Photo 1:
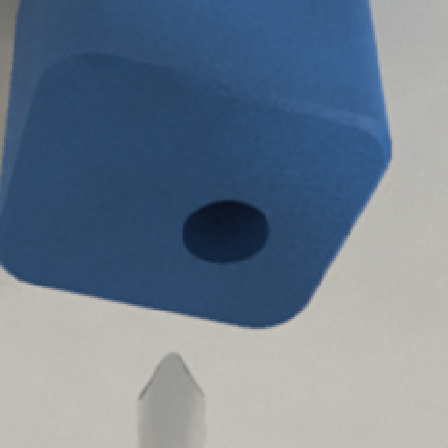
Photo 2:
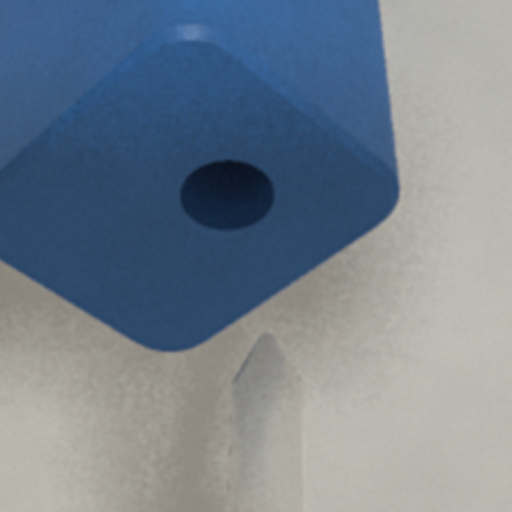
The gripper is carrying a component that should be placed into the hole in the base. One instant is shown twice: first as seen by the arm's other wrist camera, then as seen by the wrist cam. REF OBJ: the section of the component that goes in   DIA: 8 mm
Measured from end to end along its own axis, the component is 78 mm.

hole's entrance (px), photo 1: [225, 232]
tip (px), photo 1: [172, 357]
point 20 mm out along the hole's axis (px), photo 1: [231, 358]
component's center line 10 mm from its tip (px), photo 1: [171, 421]
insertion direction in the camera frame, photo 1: [0.03, -0.82, 0.57]
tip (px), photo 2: [267, 338]
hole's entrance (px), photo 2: [227, 196]
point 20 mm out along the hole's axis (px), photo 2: [228, 332]
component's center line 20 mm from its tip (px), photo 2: [266, 485]
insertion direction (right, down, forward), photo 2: [0.01, -0.83, 0.56]
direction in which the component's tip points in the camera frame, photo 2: [0.04, -0.83, 0.56]
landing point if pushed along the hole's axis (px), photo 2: [265, 257]
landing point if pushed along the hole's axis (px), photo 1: [171, 282]
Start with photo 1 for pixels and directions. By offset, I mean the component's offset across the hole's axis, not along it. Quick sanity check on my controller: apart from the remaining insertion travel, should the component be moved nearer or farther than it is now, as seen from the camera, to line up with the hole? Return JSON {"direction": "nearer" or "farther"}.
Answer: {"direction": "nearer"}
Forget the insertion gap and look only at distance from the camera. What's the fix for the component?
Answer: Move it toward the camera.
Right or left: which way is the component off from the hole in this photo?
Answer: It's off to the left.
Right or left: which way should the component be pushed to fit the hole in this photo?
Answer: It should be pushed to the right.
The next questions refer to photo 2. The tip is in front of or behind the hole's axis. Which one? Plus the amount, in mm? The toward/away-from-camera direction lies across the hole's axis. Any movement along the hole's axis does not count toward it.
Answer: behind, 9.8 mm
